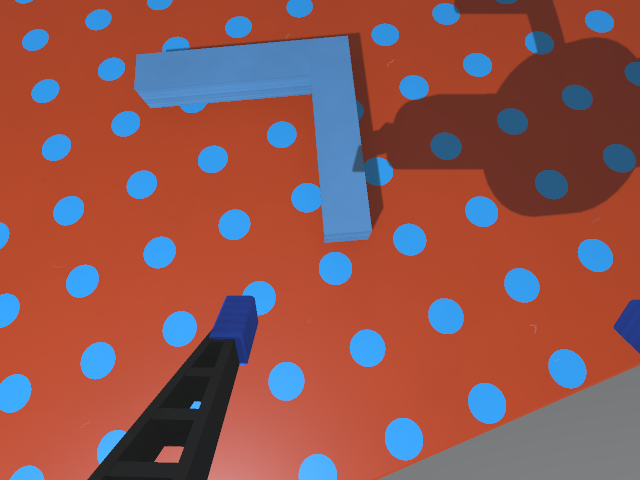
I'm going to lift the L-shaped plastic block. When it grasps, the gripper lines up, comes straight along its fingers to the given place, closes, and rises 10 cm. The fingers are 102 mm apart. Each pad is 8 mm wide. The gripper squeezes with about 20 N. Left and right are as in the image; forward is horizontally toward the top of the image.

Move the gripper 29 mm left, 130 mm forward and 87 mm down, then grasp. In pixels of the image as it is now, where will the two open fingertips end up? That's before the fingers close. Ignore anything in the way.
(252, 110) and (409, 109)

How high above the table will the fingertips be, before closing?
17 mm

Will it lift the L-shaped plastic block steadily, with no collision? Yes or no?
Yes

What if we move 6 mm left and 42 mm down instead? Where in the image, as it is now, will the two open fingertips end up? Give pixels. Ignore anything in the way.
(264, 312) and (512, 315)
